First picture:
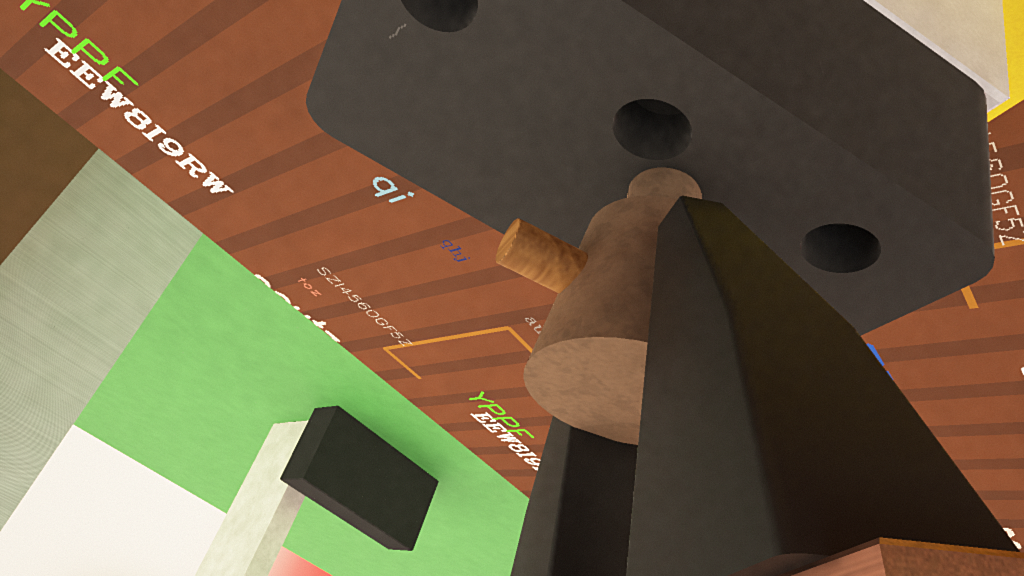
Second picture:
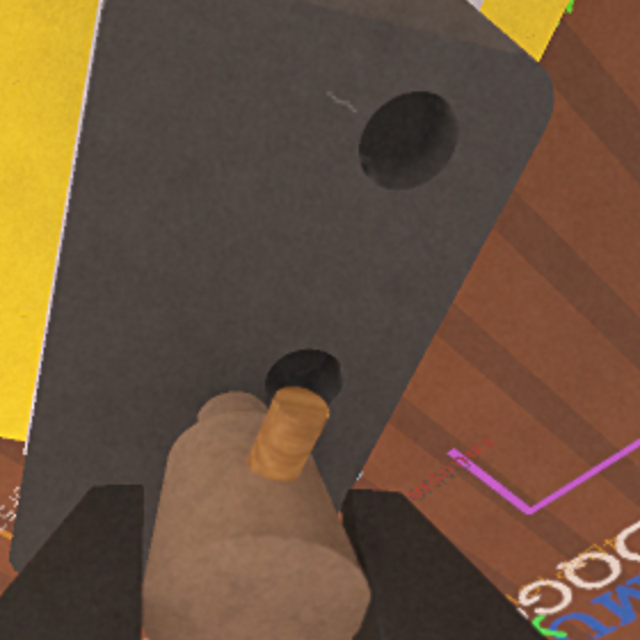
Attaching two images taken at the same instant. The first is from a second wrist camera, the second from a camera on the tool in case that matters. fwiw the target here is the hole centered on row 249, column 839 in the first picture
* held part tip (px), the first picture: (665, 191)
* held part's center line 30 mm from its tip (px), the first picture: (634, 367)
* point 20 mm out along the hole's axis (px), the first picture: (829, 363)
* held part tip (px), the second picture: (232, 419)
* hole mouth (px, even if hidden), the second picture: (233, 544)
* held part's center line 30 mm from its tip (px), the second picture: (250, 582)
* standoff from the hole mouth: 0.5 mm
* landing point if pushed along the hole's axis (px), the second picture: (232, 417)
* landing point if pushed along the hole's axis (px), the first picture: (665, 189)

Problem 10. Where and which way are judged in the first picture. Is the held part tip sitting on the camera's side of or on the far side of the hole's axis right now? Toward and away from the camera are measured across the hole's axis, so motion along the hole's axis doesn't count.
camera's side

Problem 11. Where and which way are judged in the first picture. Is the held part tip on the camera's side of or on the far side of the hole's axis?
camera's side

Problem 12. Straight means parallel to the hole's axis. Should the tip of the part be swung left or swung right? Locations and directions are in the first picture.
It should be swung right.

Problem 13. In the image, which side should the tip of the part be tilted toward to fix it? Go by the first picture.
Right

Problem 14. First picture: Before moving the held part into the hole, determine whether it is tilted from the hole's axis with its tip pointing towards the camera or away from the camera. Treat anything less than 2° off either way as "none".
none

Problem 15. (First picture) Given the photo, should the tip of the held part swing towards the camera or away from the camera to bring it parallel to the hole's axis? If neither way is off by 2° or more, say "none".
none
